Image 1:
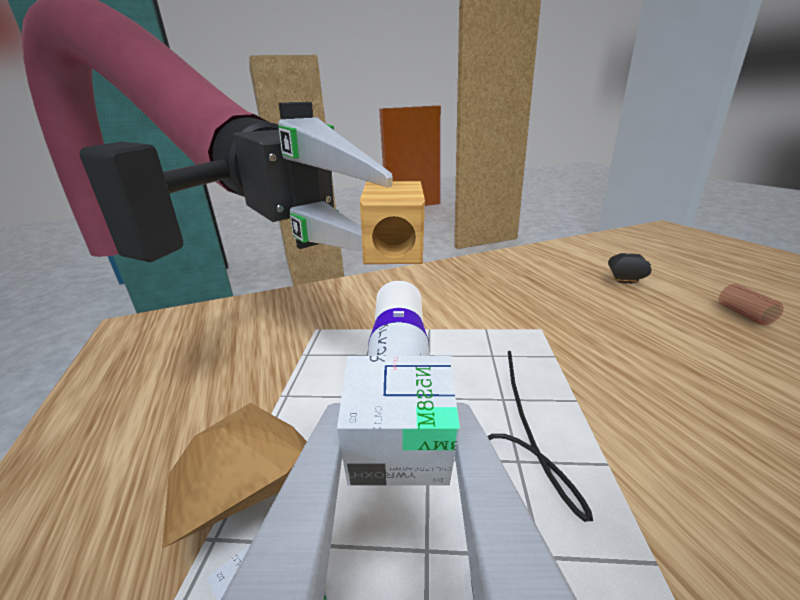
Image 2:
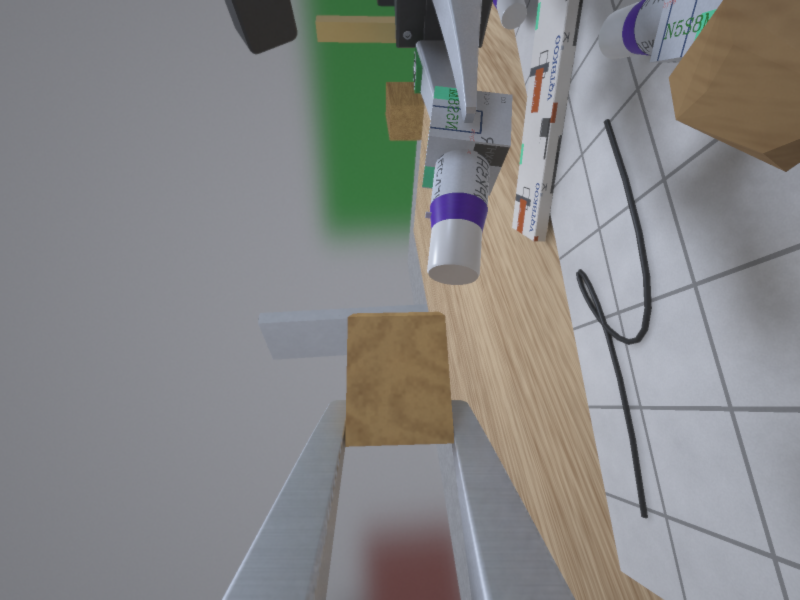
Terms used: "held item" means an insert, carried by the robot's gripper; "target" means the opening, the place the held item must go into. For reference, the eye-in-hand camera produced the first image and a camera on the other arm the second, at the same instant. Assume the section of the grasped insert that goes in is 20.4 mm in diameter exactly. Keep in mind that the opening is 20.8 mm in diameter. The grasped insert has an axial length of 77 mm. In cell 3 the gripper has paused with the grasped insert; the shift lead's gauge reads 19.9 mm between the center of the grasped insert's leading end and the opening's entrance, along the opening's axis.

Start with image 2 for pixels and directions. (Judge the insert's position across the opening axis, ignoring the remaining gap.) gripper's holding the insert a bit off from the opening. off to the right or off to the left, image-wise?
to the right
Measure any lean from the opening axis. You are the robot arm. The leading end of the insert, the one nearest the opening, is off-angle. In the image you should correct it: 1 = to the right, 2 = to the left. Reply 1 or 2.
1
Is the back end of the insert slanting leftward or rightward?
It slants rightward.
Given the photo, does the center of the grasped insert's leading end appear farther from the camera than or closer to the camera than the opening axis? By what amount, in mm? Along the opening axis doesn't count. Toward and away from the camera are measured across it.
5 mm farther
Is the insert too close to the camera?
No.
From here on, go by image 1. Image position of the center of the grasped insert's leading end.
(398, 297)
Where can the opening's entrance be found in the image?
(393, 237)
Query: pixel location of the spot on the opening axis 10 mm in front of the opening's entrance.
(393, 245)
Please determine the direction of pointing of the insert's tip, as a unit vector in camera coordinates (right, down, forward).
[0.00, -0.62, 0.78]
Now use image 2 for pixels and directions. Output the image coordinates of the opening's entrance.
(399, 324)
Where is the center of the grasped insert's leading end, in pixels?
(452, 275)
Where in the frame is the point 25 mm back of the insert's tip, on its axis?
(457, 219)
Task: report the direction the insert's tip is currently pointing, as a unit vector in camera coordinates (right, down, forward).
[-0.13, 0.93, -0.33]
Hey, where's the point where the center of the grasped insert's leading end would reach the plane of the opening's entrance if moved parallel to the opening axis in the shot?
(457, 324)
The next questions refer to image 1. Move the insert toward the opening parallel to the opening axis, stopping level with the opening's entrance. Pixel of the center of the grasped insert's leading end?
(398, 278)
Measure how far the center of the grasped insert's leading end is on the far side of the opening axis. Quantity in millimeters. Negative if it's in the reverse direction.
22
